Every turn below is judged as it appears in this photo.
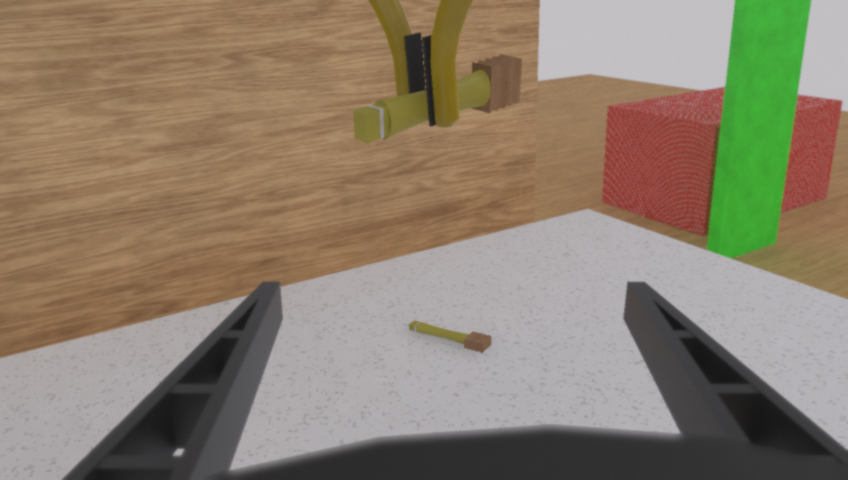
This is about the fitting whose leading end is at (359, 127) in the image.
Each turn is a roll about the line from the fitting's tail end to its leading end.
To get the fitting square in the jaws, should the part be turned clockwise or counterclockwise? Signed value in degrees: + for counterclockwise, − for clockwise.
6

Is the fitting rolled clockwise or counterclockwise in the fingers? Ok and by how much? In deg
6° clockwise
